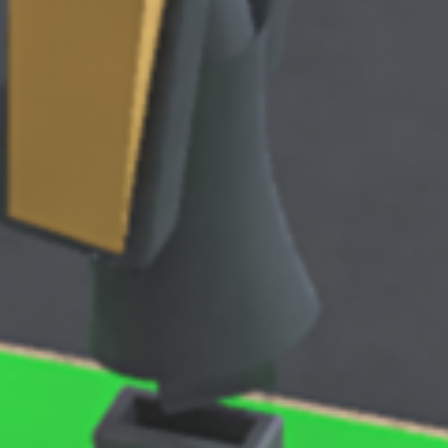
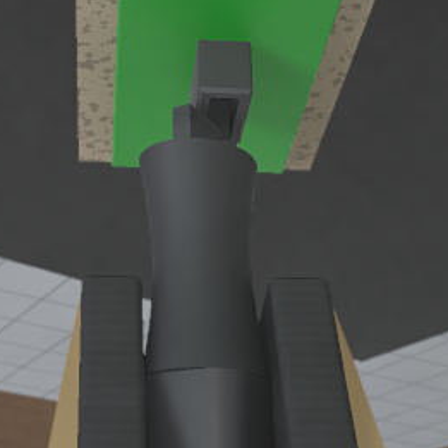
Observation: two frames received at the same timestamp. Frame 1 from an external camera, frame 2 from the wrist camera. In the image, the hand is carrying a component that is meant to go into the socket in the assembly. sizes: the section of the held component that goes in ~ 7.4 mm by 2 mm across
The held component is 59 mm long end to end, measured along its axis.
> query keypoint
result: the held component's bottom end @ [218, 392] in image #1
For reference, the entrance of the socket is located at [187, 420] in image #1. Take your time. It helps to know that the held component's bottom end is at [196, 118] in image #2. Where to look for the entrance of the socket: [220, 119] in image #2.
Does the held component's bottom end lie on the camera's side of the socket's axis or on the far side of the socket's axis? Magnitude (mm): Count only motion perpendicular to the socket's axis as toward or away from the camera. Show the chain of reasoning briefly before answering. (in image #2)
Image #2: tip at [196, 118], socket at [220, 119]
Image #1: tip at [218, 392], socket at [187, 420]
Let g be the gap along the axis, d the offset away from image #2's camera, and s the offset to the right in image #2
s ≈ -2.5 mm
In image #2 it looks -0.2 mm out along the axis: 0.85 g + 0.53 d + 0.01 s = -0.2
In image #1 it looks 2.0 mm across the axis (right is positive): -0.96 d - 0.29 s = 2.0
Solving: g = 0.6 mm, d = -1.3 mm
Answer: 1.3 mm to the camera's side
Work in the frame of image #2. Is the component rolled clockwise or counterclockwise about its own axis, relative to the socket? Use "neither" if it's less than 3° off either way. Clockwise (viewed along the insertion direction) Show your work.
Across its tip, its midline runs from [188, 120] to [205, 116]
Matched to the socket, that would run from [187, 118] to [206, 118]
So it's rolled about 31° counterclockwise
Answer: Counterclockwise
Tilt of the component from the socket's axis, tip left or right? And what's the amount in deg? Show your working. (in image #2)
Tip at [196, 118]
30 mm back along its center line: [208, 417]
If it were straight, that would be at [200, 408]
The difference has a component of 6.9 px right
At about 11.23 px/mm, that's 6.9 / 11.23 = 0.6 mm
Its tail end leans asin(0.6 / 30) = 1° that way, so its tip points left
Answer: 1° left
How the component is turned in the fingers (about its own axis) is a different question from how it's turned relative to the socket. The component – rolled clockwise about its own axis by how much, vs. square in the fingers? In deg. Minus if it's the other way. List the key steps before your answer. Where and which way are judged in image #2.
Across its tip, its midline runs from [188, 120] to [205, 116]
Square in the fingers, that would run from [187, 118] to [206, 118]
So it's rolled about 31° counterclockwise
Answer: -31
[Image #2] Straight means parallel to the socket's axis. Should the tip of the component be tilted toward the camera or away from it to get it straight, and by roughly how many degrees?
Away from the camera, 7°
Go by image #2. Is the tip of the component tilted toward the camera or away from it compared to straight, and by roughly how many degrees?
Toward the camera, 7°
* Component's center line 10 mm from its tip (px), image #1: [192, 265]
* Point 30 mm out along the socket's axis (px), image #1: [164, 12]
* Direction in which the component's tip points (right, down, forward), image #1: [0.06, 0.80, 0.60]
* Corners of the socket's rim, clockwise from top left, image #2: [210, 97], [239, 98], [229, 140], [202, 139]
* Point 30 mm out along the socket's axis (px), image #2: [228, 406]
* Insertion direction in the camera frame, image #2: [0.04, -0.83, 0.55]
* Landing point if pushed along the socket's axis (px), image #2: [196, 113]
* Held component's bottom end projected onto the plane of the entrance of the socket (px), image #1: [218, 400]
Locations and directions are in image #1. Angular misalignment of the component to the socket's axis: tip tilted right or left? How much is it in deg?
7° right
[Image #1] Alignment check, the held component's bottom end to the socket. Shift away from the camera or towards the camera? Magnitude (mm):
2.0 mm towards
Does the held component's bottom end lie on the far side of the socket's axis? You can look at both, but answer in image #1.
Yes
